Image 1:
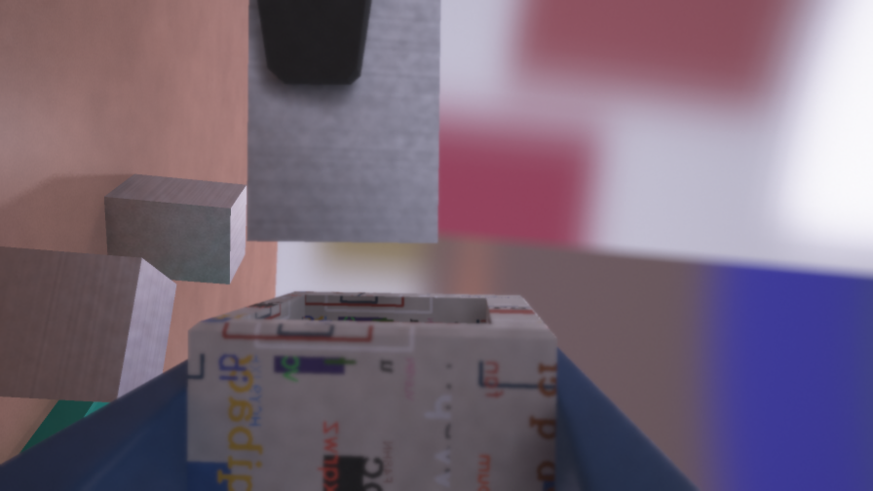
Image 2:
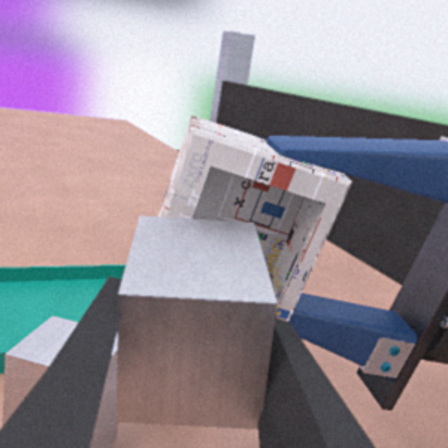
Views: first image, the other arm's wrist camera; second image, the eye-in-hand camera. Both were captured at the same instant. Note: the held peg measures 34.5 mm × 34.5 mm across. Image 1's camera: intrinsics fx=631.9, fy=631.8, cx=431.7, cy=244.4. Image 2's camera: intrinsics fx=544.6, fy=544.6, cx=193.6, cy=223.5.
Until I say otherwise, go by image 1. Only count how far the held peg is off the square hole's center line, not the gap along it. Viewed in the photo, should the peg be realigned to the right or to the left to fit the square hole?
Right
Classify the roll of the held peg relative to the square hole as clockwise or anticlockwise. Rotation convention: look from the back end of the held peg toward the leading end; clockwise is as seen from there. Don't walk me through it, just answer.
anticlockwise
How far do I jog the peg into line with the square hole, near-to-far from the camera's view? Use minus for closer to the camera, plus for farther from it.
-16.8 mm
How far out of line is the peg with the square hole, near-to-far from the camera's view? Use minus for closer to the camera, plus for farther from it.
+16.8 mm
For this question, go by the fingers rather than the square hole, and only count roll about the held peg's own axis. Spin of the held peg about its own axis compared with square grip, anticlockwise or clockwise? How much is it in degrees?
12.2° anticlockwise
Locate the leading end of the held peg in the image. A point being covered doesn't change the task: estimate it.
(340, 241)
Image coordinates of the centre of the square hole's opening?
(382, 306)
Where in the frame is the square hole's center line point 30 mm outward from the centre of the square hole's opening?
(383, 143)
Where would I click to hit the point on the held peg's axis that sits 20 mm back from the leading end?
(341, 145)
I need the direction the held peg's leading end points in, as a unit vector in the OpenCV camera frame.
[-0.01, 1.00, 0.02]
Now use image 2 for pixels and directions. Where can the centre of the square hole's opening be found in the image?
(247, 239)
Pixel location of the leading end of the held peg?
(193, 270)
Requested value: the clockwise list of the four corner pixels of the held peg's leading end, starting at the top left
(139, 215), (253, 222), (242, 321), (136, 315)
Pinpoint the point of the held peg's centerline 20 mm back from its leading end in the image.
(193, 302)
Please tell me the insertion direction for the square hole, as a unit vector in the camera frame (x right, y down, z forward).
[0.00, -0.36, 0.93]
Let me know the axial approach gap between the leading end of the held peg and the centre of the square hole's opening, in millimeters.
11.9
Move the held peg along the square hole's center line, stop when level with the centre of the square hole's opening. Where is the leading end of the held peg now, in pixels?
(193, 255)
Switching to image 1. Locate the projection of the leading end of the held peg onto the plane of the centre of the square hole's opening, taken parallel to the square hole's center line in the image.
(339, 297)
